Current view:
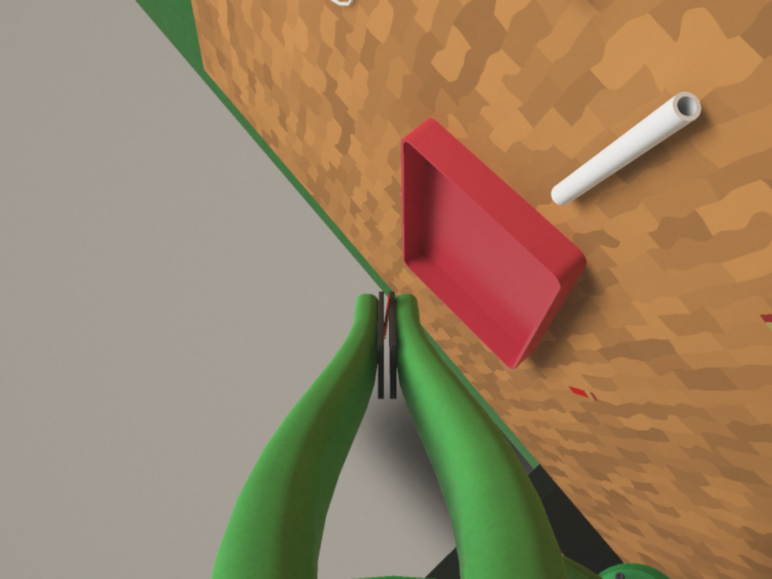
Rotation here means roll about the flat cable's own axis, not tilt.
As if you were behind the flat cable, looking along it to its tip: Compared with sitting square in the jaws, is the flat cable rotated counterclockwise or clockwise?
Clockwise

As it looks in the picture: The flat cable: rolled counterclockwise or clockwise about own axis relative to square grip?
Clockwise

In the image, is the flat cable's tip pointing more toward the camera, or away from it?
Away
